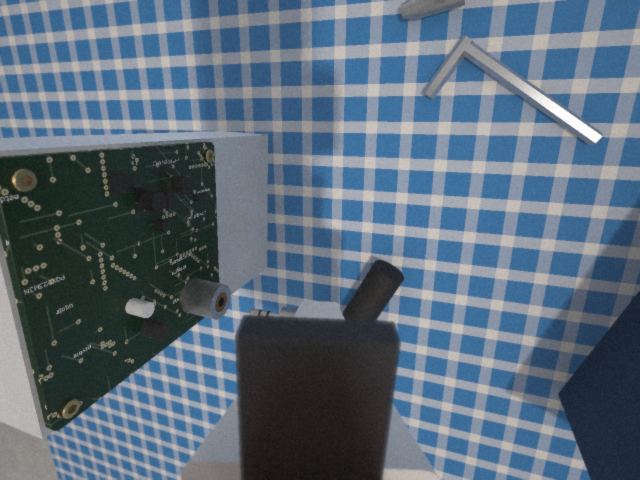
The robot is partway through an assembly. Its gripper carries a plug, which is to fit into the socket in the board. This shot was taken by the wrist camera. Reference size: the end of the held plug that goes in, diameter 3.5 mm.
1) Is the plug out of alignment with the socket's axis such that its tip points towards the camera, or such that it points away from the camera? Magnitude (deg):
towards, 2.1°
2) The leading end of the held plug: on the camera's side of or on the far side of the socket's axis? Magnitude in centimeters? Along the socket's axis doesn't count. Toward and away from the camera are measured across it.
camera's side, 0.17 cm
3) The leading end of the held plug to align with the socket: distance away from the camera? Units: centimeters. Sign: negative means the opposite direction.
+0.17
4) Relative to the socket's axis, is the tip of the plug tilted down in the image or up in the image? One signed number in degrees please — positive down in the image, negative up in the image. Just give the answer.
+2.0
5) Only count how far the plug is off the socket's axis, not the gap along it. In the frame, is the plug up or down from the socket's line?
It's down from the line in the frame.
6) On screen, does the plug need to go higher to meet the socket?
Yes
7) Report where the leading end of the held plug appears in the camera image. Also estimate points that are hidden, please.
[250, 311]
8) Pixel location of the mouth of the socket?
[221, 302]
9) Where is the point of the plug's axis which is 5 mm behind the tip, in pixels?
[261, 314]
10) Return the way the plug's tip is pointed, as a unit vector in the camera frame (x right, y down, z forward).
[-0.96, -0.13, 0.24]
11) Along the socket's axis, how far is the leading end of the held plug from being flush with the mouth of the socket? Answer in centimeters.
1.51 cm
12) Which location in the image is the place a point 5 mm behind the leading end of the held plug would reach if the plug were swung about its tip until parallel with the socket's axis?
[261, 314]
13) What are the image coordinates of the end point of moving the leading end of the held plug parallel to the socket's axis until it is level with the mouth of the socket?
[218, 304]
